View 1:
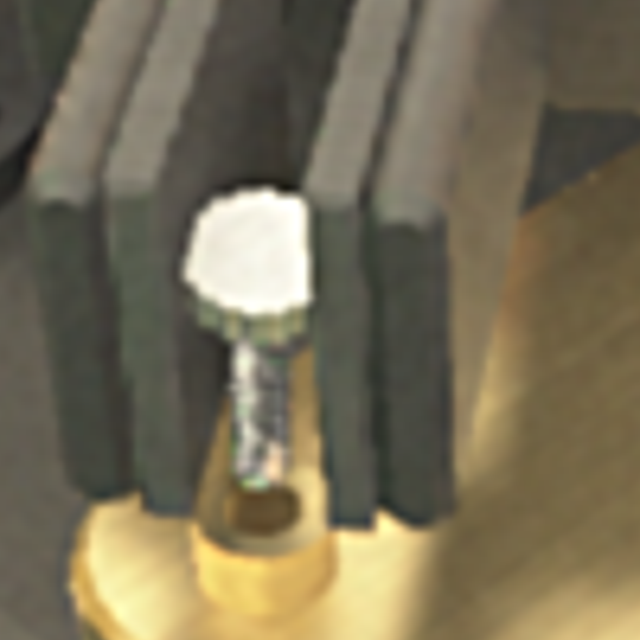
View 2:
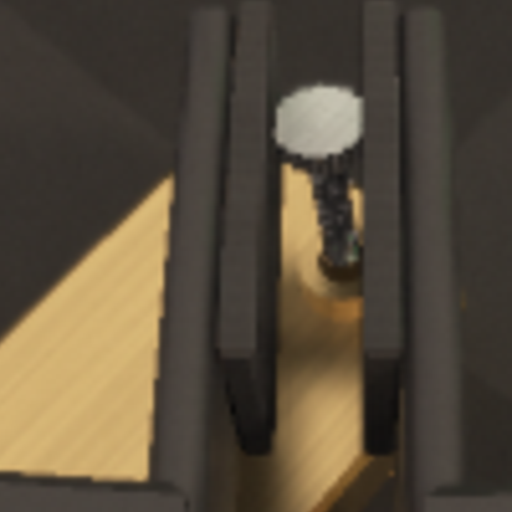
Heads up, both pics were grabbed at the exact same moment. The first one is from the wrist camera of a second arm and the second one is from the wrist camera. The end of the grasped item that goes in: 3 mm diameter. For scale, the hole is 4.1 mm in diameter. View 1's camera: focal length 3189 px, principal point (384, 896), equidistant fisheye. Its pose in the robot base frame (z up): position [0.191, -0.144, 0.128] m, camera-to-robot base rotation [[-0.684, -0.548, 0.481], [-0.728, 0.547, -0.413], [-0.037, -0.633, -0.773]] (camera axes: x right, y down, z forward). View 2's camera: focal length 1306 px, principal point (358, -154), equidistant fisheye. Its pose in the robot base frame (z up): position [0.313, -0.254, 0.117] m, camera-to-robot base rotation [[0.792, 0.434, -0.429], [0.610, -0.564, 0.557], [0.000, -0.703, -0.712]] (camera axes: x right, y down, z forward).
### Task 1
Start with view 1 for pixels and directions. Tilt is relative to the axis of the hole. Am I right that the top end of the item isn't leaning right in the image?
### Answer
No

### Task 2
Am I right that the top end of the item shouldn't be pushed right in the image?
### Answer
Yes

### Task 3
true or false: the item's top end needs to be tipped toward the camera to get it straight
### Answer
false

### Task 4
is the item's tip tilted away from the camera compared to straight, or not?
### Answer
yes
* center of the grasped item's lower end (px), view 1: (261, 463)
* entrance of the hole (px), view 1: (263, 508)
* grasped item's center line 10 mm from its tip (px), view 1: (260, 338)
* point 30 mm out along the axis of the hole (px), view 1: (220, 15)
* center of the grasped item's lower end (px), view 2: (342, 253)
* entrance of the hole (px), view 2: (342, 262)
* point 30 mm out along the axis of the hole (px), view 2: (337, 57)
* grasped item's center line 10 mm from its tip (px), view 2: (329, 175)
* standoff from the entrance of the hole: 2.6 mm
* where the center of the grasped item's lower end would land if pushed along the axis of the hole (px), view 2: (342, 267)
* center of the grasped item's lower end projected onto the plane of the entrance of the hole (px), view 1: (265, 501)

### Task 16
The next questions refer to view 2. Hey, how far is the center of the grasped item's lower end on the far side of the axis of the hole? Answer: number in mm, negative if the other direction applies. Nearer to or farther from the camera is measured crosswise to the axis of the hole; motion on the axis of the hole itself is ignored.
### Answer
-0.5
